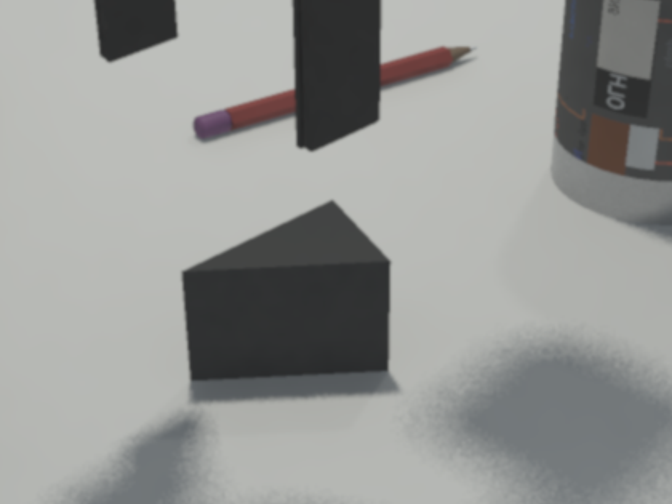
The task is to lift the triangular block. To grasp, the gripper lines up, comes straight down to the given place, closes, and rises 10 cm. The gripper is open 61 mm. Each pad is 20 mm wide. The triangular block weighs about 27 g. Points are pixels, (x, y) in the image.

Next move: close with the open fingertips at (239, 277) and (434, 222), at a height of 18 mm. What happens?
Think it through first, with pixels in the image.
Way in: a finger hits the triangular block at (248, 244).
Answer: A finger hits the triangular block on the way in.
